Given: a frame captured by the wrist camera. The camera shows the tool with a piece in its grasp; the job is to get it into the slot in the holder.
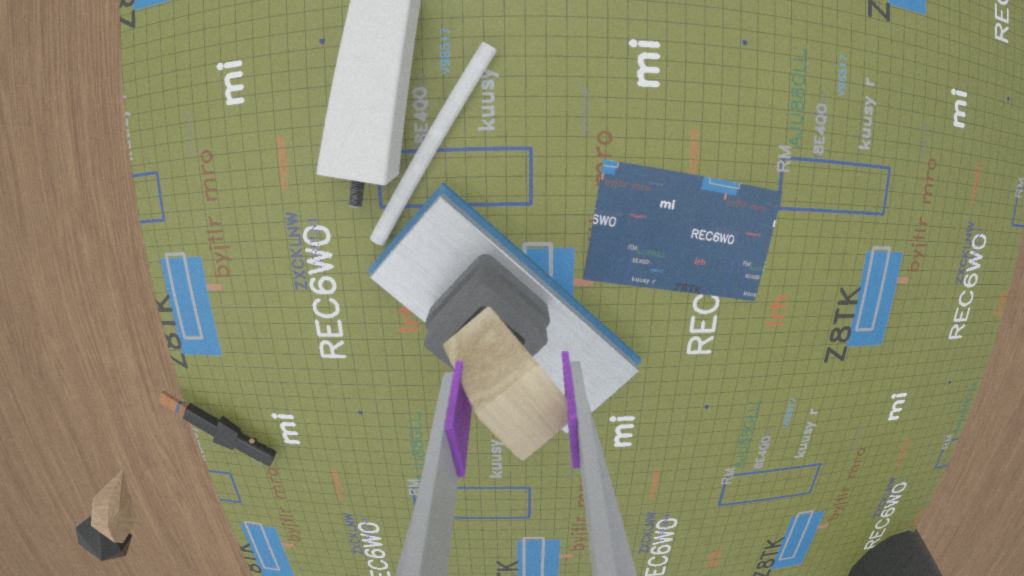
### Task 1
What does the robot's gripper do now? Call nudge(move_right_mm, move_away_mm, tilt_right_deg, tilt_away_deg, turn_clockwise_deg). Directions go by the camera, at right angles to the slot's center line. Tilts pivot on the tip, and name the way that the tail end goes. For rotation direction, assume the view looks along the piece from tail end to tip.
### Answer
nudge(0.5, 8.2, -16, 7, -11)
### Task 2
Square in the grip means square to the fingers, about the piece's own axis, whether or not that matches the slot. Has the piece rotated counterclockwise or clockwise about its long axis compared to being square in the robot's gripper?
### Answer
counterclockwise
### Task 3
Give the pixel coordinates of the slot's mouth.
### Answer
[485, 342]
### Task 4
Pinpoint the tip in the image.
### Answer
[483, 346]
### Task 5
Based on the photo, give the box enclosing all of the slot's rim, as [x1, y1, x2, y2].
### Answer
[443, 304, 527, 379]
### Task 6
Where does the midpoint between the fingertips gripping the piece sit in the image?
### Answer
[515, 380]
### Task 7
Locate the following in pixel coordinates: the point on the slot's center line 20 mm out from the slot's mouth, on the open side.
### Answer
[483, 369]
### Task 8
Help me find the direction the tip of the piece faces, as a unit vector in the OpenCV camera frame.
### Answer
[-0.29, -0.27, 0.92]
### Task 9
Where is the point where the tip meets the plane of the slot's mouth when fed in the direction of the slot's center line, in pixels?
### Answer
[485, 323]
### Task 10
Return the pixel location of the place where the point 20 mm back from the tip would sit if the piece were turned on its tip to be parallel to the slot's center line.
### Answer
[481, 376]
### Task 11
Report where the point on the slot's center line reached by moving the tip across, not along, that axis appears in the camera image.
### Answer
[483, 367]
